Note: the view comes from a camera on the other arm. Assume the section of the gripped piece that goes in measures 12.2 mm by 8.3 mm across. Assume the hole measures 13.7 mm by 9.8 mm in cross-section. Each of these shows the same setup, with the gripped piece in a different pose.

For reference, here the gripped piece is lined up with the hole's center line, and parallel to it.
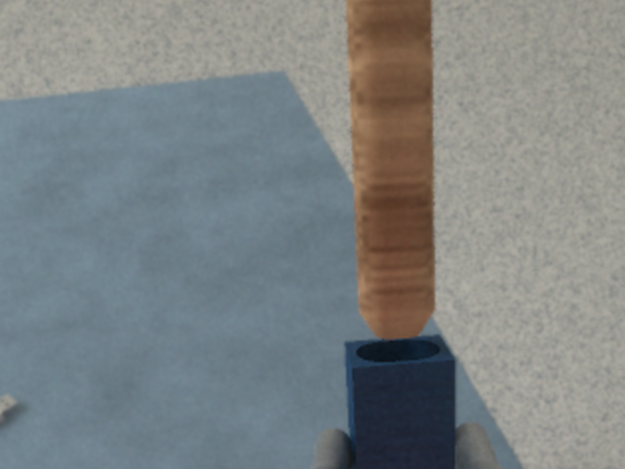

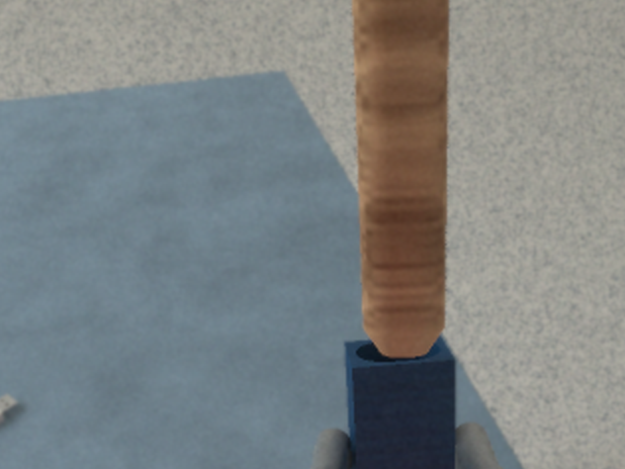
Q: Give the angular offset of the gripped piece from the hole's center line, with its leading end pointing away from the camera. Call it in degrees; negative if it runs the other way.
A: 5
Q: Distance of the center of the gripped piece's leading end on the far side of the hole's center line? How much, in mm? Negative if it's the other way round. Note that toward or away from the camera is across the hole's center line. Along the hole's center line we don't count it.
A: -9
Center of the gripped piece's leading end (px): (404,349)
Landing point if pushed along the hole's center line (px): (404,370)

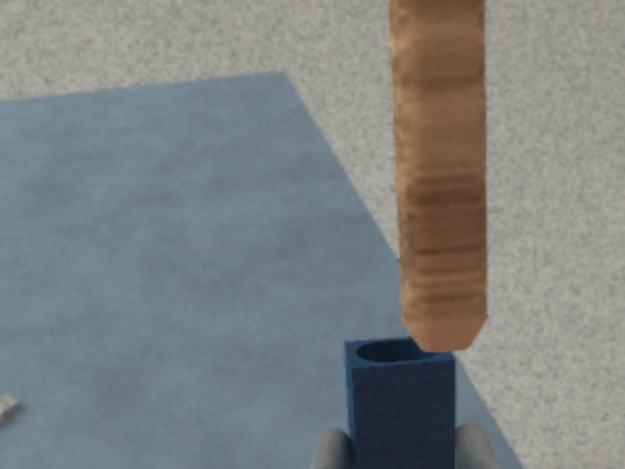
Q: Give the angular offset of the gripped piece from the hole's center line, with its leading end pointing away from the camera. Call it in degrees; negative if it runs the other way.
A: -1
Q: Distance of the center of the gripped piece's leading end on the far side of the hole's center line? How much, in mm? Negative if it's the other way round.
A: -14
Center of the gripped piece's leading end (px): (445,346)
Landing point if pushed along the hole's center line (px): (445,383)

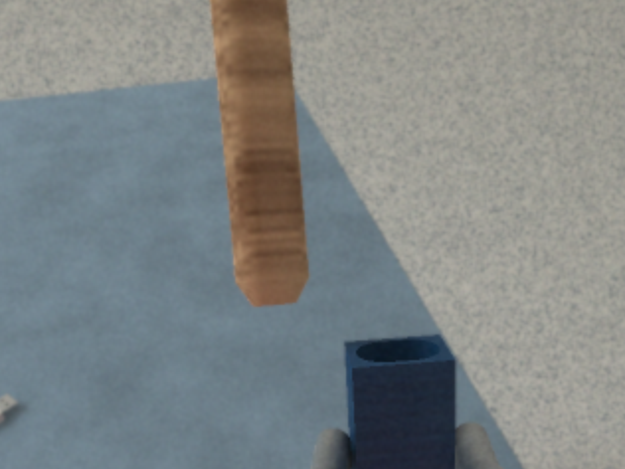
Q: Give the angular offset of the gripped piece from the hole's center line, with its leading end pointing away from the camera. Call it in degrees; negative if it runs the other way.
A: -13
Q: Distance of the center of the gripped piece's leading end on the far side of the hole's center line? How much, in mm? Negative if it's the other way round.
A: 5
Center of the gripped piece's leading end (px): (274,304)
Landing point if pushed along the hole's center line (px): (278,345)

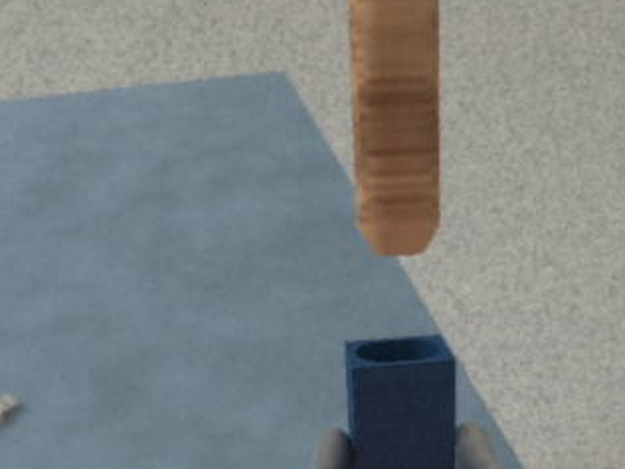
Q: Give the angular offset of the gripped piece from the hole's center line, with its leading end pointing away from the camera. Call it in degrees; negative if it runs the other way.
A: -1
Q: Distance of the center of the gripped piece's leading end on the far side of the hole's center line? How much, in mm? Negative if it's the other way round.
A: -7
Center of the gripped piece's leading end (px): (399,252)
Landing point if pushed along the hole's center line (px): (401,366)

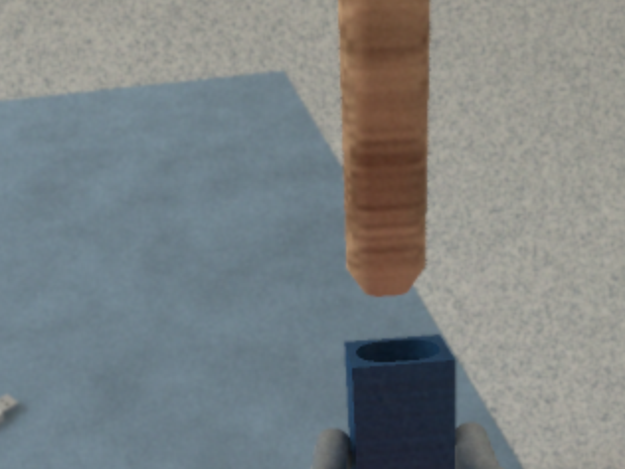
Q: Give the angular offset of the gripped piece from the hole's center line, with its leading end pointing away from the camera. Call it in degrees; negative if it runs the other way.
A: 9
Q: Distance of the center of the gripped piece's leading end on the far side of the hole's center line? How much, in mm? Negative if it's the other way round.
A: -2
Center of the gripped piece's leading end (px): (386,289)
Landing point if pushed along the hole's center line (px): (388,354)

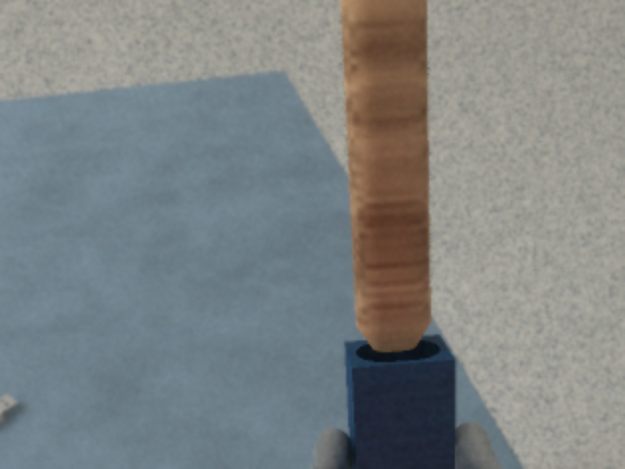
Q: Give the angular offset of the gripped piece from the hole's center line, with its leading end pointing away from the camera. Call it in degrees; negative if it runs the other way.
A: 2
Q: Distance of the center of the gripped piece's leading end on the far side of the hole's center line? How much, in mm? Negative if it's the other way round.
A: 2
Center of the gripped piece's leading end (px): (394,345)
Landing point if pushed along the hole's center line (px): (394,347)

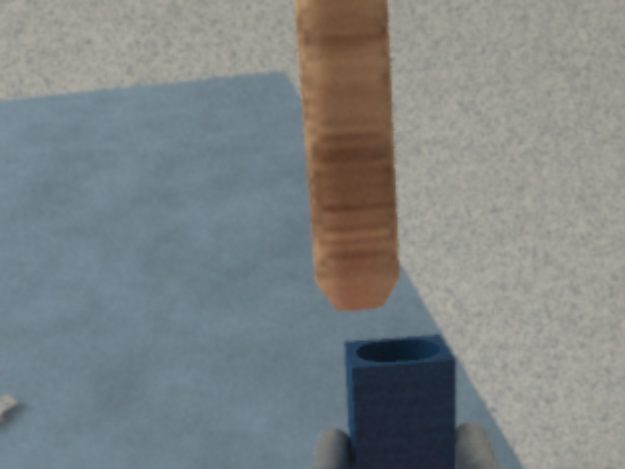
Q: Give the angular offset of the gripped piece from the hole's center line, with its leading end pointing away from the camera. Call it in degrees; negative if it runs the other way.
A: -2
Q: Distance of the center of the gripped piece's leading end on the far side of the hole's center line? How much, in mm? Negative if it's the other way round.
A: -11
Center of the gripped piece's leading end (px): (359,305)
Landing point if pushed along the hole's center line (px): (362,376)
